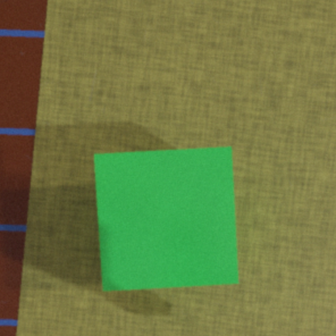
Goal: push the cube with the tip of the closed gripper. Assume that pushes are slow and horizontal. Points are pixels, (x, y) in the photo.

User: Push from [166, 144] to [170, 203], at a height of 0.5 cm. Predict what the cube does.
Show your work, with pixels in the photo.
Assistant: In the photo, it goes mostly down.
The center of mass is at [170, 223].
The push's line passes through the center of mass.
Pushing down, through the center of mass, slides it with almost no turn.
Answer: It slides along with almost no turn.
